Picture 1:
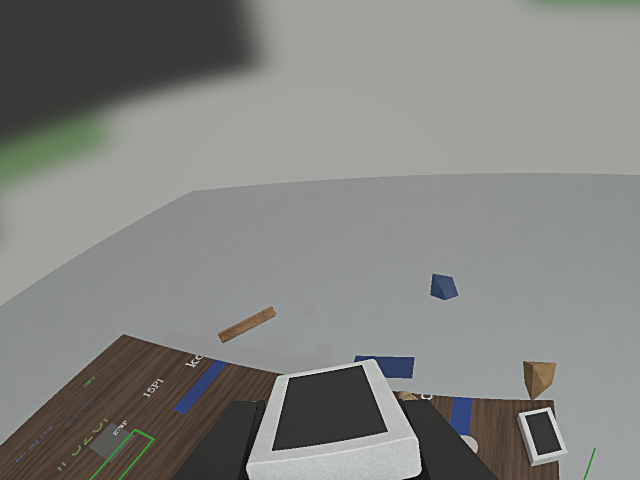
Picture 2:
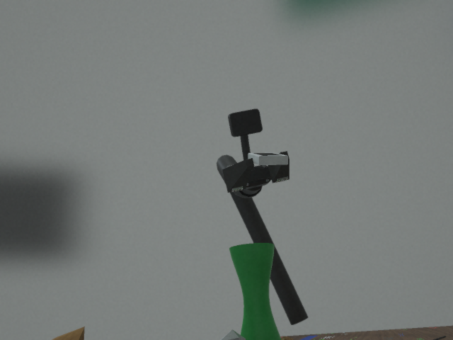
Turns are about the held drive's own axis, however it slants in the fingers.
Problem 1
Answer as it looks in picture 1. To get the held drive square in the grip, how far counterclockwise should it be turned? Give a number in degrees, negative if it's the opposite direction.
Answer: -11
